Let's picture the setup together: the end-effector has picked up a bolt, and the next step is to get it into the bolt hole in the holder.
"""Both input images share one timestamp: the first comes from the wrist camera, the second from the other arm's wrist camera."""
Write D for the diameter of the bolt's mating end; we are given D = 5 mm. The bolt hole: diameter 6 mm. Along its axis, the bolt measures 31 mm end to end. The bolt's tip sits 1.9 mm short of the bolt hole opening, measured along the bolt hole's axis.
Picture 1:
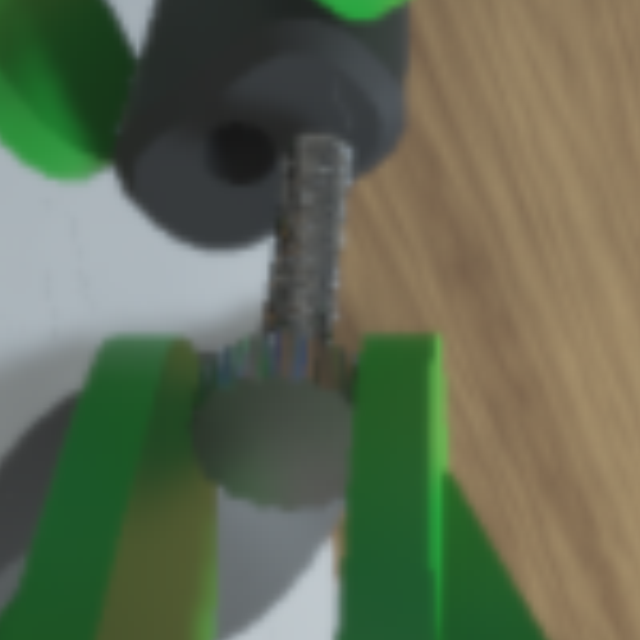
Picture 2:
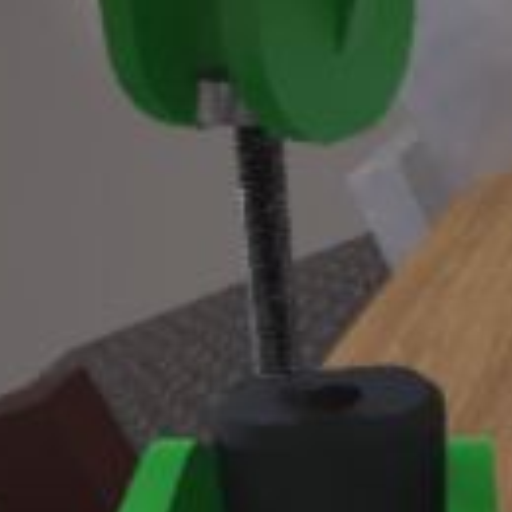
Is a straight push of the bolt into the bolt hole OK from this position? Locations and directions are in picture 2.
Not yet. Move the bolt 5.3 mm right and 3.6 mm closer to the camera. Then push it straight in.
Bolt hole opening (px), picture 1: (239, 154)
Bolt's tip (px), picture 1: (319, 157)
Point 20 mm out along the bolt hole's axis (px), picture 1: (214, 321)
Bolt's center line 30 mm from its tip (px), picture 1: (284, 431)
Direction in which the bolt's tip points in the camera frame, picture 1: [-0.03, -0.50, 0.87]
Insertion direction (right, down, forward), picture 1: [-0.05, -0.50, 0.87]
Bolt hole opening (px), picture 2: (334, 396)
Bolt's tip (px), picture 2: (279, 370)
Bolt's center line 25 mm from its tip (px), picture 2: (258, 135)
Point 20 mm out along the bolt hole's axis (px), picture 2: (316, 208)
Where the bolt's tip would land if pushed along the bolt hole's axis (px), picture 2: (281, 386)
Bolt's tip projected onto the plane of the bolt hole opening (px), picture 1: (320, 143)
